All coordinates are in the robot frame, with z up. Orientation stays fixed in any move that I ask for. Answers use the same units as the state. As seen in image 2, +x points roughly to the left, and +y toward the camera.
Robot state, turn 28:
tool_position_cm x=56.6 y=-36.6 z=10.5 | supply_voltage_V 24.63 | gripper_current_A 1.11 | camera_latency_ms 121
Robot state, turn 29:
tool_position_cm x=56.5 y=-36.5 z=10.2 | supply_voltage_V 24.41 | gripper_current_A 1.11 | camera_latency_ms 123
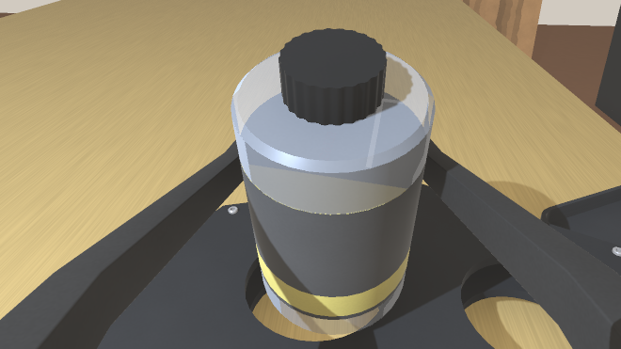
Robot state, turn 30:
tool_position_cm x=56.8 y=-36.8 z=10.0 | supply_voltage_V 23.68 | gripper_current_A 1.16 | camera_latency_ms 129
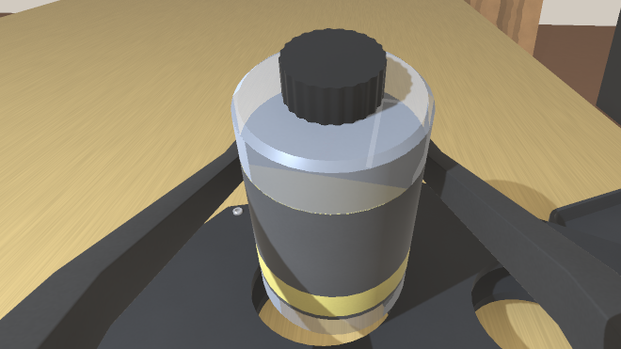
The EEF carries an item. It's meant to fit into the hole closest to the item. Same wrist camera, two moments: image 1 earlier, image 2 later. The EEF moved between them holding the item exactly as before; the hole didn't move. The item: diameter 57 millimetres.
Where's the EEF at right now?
x=56.8 y=-36.8 z=10.0
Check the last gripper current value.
1.16 A
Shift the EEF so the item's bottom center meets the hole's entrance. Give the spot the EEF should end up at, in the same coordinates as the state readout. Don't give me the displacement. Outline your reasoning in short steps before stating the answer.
Now at x=56.8 y=-36.8 z=10.0
Move by x=0.4 y=0.1 z=-0.9
x: 56.8 + 0.4 = 57.2
y: -36.8 + 0.1 = -36.7
z: 10.0 - 0.9 = 9.1
Answer: x=57.2 y=-36.7 z=9.1
